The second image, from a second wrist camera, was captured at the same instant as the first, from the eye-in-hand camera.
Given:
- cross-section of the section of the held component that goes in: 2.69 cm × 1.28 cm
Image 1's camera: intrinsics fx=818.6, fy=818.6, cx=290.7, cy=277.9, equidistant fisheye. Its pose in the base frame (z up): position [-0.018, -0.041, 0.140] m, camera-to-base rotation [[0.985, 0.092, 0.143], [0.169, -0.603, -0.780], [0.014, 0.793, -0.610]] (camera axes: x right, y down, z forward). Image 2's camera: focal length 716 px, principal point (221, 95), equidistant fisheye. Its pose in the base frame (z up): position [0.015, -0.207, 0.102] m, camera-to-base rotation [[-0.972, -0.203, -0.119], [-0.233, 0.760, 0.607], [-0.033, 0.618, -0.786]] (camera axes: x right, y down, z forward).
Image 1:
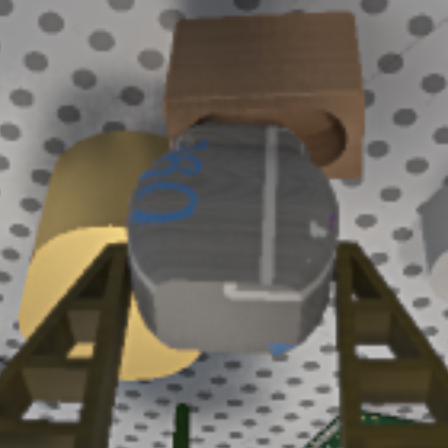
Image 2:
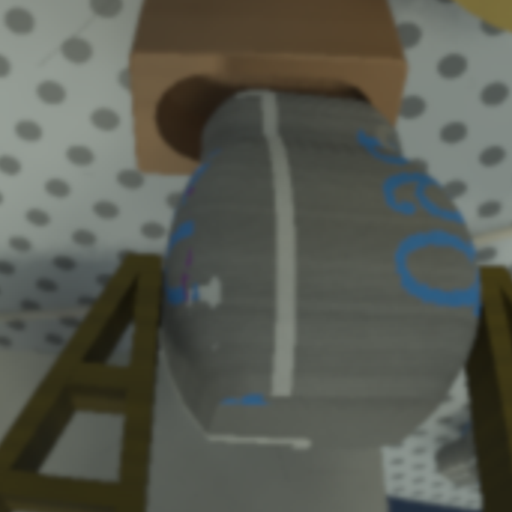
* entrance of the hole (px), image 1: (266, 141)
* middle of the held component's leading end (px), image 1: (240, 148)
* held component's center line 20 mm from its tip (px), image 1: (235, 219)
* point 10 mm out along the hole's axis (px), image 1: (265, 179)
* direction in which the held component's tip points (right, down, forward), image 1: [0.00, -0.72, 0.69]
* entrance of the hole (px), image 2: (265, 122)
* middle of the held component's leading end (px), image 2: (301, 124)
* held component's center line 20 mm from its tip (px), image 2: (310, 246)
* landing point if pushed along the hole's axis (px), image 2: (301, 120)
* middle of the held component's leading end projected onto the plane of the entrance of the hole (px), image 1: (240, 145)
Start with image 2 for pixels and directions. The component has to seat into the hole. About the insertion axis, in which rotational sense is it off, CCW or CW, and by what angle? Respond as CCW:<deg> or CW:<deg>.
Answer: CW:5.9
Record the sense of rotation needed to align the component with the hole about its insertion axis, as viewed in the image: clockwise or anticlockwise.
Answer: anticlockwise
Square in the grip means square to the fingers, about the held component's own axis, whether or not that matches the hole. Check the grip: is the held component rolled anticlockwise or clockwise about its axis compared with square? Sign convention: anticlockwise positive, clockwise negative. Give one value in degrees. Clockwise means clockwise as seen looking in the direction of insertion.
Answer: -3.5
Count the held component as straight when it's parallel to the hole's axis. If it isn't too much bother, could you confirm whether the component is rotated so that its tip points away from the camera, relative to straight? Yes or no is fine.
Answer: No
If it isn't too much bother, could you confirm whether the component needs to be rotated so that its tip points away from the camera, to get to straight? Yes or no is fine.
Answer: Yes
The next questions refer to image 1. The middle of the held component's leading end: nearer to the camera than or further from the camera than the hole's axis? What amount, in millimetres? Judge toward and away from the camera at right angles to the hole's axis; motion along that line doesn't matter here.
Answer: 1.1 mm further
